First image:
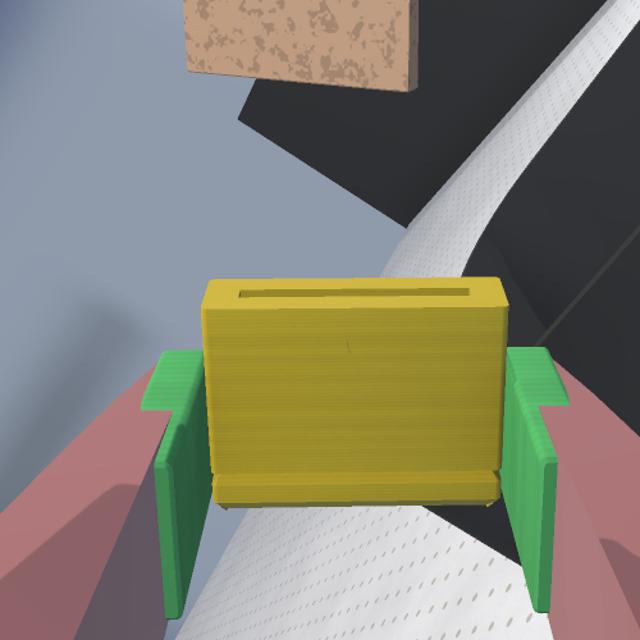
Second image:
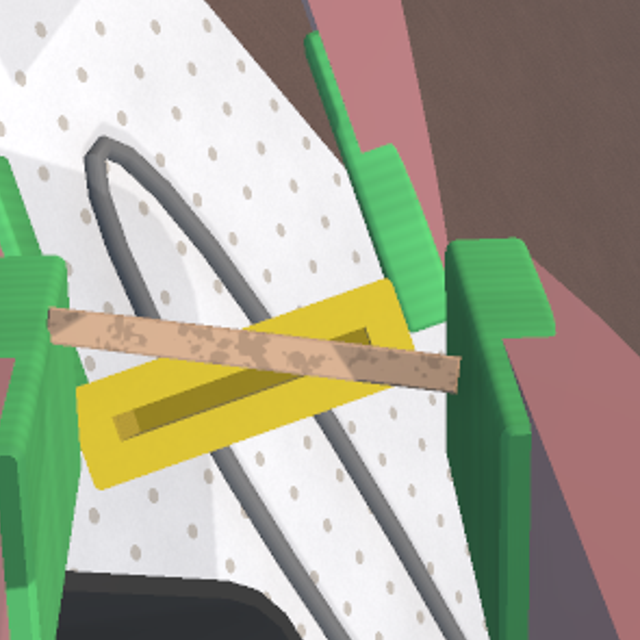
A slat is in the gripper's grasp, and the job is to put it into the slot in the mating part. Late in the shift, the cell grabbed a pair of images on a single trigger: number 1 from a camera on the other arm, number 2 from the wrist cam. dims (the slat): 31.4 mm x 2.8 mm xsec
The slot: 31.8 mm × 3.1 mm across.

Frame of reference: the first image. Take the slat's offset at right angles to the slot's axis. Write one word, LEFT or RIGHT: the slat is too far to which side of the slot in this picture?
LEFT
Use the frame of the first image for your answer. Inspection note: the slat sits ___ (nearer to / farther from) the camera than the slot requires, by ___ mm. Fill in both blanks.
Nearer to, 2.3 mm
